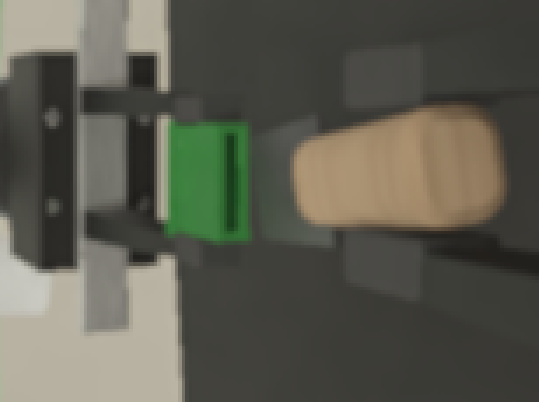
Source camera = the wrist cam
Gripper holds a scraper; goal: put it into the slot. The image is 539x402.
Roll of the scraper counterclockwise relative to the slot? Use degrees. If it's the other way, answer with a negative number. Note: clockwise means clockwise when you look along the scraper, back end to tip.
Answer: 6
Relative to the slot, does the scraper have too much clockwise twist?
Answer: No.
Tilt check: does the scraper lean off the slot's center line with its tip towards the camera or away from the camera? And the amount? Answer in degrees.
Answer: away, 9 degrees
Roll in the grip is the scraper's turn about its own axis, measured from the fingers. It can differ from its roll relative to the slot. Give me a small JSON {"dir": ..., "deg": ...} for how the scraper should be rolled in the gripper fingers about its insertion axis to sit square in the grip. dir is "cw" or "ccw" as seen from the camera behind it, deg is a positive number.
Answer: {"dir": "cw", "deg": 7}
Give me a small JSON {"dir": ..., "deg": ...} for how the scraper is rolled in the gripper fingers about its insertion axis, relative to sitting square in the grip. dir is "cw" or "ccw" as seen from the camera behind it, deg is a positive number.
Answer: {"dir": "ccw", "deg": 7}
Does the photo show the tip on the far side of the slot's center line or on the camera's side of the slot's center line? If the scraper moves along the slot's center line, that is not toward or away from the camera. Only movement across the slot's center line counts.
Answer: camera's side
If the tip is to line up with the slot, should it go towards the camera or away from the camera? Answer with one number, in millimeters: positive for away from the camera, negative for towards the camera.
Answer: 4
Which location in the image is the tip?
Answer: [257, 188]
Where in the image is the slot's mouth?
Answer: [233, 182]
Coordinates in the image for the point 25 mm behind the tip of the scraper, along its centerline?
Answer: [281, 186]
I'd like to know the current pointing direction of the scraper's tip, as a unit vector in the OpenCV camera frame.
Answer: [-0.29, 0.08, 0.95]
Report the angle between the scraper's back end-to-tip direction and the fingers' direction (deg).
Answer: 13 degrees
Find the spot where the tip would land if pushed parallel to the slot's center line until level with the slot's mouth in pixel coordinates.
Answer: [217, 184]
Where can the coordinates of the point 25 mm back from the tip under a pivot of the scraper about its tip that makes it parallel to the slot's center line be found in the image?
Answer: [298, 193]
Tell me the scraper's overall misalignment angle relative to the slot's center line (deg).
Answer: 10 degrees
